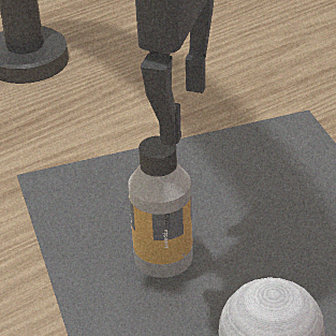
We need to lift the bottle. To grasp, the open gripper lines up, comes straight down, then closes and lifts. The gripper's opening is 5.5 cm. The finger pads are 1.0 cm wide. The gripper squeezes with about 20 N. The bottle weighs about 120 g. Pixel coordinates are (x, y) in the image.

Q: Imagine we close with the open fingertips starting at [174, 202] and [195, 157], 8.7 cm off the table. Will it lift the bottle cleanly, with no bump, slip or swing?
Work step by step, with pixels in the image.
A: Way in: clear.
The fingers overlap it by 0.3 cm from their tips.
They meet a corner or a slope.
That's too steep for friction to hold.
Answer: No.
